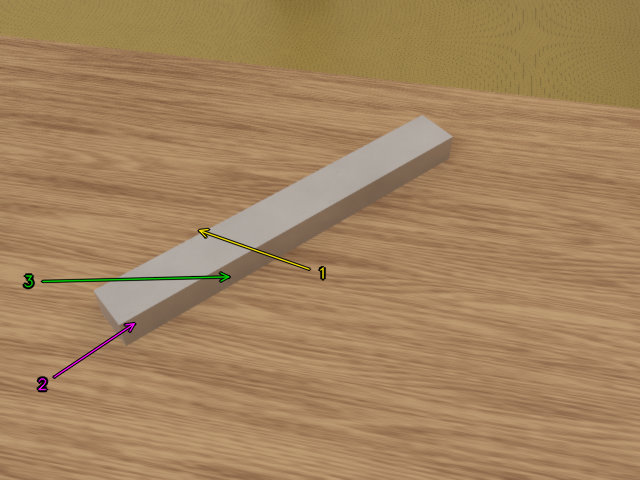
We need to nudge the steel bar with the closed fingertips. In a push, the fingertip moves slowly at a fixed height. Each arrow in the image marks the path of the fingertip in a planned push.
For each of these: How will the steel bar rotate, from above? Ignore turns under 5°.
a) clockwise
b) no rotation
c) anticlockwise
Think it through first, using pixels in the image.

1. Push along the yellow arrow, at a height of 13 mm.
Center of mass: [291, 217]
Path: [309, 269] to [199, 230]
Looking along the push, its line passes 36 mm left of the center of mass.
Pushing on the left turns it clockwise.
Answer: a
